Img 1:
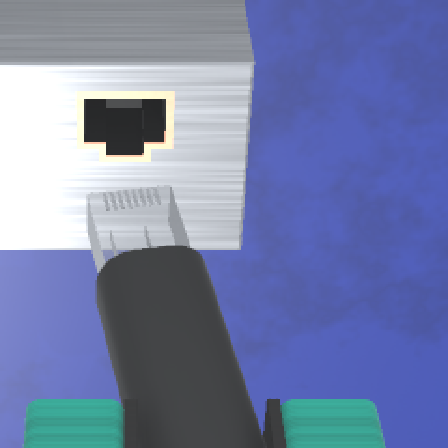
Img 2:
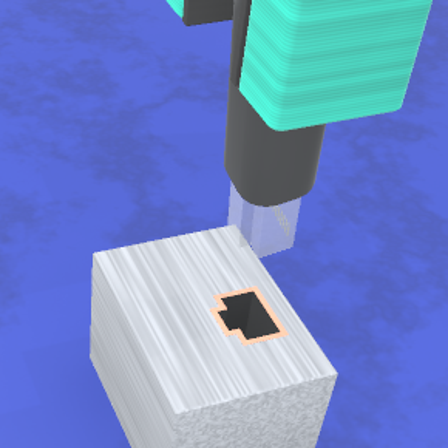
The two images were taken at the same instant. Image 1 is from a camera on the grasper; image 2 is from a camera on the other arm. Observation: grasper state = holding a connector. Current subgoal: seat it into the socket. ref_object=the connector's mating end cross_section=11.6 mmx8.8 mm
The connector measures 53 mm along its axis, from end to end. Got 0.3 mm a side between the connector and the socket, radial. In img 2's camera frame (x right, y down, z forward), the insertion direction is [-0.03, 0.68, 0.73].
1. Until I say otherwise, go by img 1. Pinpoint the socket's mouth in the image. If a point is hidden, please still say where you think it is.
(124, 120)
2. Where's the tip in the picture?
(127, 206)
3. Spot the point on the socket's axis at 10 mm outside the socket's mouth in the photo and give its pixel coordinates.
(125, 154)
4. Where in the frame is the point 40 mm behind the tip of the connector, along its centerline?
(191, 426)
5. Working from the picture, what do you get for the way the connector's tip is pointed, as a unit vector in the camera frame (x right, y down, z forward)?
[-0.18, -0.76, 0.62]
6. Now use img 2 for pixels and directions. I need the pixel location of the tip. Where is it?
(261, 228)
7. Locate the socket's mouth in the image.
(250, 315)
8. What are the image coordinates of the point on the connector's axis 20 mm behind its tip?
(271, 151)
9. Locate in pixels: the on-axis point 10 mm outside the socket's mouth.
(257, 276)
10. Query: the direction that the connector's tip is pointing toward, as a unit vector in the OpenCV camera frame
[0.06, 0.49, 0.87]
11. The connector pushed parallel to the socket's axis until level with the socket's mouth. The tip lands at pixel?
(244, 317)
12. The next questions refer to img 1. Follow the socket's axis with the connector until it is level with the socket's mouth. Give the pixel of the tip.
(126, 128)
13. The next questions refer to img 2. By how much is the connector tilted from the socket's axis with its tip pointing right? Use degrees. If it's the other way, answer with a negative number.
2
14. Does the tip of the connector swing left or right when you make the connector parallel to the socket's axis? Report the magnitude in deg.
left, 2°
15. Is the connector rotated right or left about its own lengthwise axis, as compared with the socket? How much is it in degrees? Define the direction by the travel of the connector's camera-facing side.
0°
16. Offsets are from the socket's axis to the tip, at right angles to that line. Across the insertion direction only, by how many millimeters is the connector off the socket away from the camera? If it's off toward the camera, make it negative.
-0.9 mm
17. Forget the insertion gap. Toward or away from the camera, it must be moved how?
Away from the camera
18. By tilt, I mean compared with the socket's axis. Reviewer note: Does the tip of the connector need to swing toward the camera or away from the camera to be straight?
The tip needs to swing 14° toward the camera.
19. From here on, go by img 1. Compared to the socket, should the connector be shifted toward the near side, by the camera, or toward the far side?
Toward the near side, 1.3 mm.
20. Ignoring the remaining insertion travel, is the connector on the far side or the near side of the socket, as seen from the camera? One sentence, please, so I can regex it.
It is on the far side.
